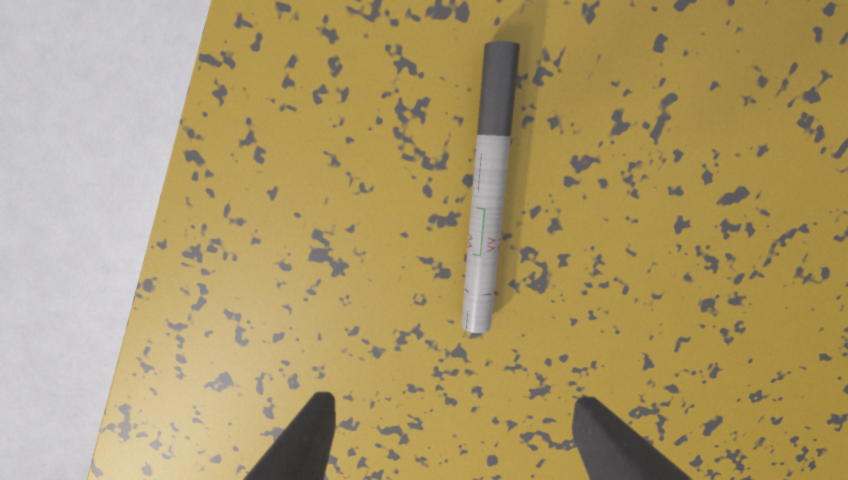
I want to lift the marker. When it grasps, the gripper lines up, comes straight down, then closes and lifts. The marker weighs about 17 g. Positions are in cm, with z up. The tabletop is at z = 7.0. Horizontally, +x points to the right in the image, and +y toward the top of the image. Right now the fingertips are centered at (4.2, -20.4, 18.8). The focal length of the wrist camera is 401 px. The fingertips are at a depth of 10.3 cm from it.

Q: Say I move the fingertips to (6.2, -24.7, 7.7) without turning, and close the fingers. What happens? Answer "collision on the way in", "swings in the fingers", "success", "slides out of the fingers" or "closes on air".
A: closes on air

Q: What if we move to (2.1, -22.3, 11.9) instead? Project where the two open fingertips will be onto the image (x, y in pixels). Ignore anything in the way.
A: (323, 344) and (463, 346)

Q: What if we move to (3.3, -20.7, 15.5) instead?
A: (329, 355) and (509, 358)

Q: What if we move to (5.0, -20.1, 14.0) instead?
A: (386, 318) and (550, 321)
